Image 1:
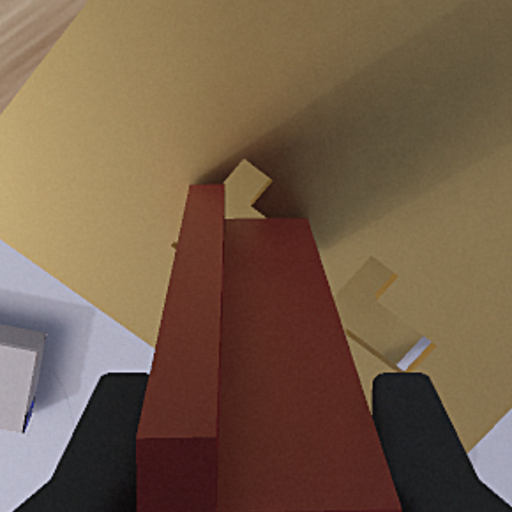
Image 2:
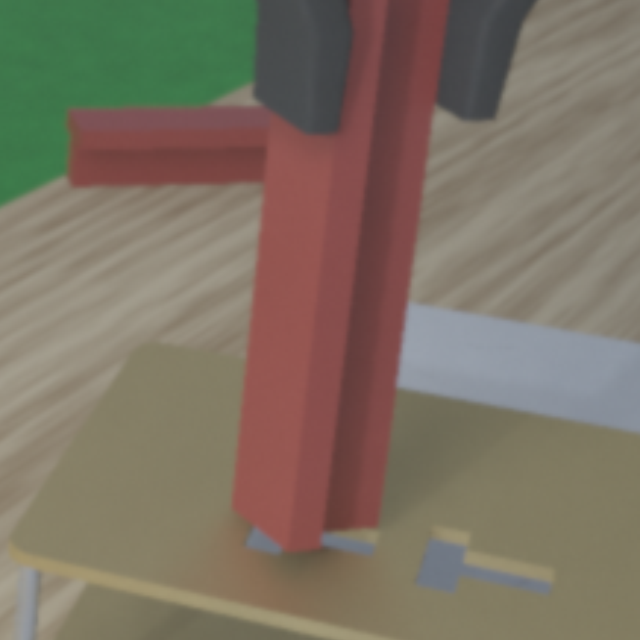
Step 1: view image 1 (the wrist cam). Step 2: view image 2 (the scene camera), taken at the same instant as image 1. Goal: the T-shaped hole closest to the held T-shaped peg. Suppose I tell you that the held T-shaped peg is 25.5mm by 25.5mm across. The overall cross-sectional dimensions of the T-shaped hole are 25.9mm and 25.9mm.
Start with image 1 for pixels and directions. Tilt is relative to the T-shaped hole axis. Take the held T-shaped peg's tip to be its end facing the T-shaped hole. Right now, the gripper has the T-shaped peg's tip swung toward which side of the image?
Left
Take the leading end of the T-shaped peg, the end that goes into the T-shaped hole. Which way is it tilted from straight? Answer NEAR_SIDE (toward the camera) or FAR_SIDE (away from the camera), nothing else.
FAR_SIDE
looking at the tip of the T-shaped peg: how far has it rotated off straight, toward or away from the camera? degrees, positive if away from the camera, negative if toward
+8.7°
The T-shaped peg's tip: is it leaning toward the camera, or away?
away
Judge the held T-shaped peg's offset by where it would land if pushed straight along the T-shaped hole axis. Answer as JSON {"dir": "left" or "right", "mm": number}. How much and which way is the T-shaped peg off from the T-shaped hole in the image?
{"dir": "left", "mm": 0.9}
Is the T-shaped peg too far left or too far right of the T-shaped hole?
left
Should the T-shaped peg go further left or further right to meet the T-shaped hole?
right
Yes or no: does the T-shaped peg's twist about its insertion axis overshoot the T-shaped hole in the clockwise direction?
No
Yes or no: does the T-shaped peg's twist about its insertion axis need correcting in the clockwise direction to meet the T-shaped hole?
Yes
